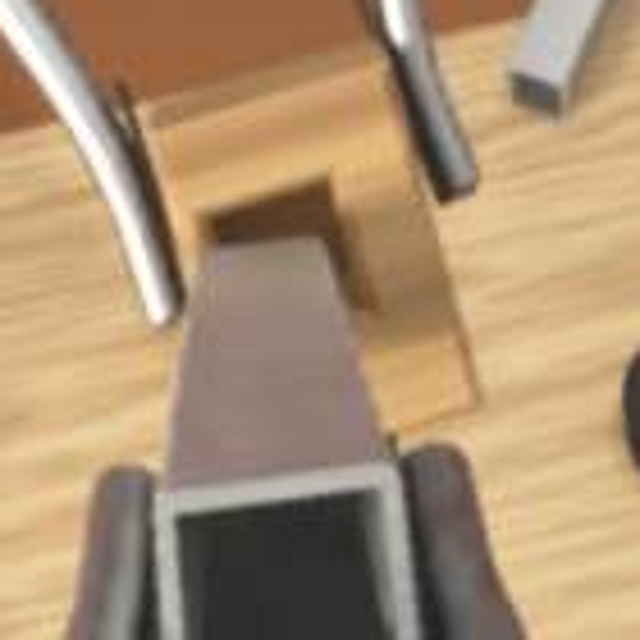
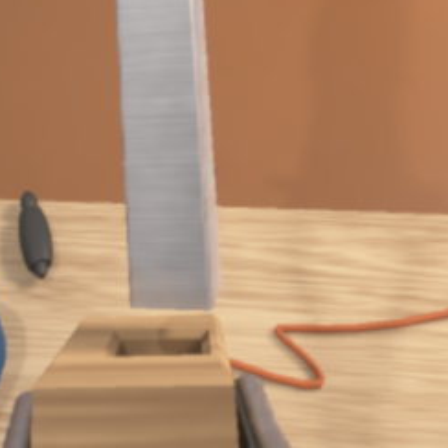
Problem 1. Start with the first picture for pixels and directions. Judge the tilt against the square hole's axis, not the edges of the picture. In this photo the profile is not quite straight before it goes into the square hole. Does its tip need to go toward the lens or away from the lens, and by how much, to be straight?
Toward the lens, 8°

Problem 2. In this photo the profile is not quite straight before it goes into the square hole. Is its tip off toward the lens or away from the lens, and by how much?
Away from the lens, 8°

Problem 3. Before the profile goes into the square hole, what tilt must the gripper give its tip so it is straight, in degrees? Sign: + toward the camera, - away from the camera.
+8°

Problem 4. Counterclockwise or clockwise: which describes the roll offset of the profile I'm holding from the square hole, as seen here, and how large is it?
Clockwise, 10°.

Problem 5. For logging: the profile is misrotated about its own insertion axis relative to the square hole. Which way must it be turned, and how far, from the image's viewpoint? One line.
counterclockwise 10 degrees

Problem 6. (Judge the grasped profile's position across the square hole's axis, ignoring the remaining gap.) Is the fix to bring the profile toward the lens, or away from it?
Toward the lens, 3 mm.

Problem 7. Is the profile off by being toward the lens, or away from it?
Away from the lens, 3 mm.

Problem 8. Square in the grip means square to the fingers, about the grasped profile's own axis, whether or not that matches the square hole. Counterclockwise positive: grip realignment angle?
-3°

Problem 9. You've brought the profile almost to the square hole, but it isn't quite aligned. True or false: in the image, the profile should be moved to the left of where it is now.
False

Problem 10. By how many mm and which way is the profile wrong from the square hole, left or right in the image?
5 mm left
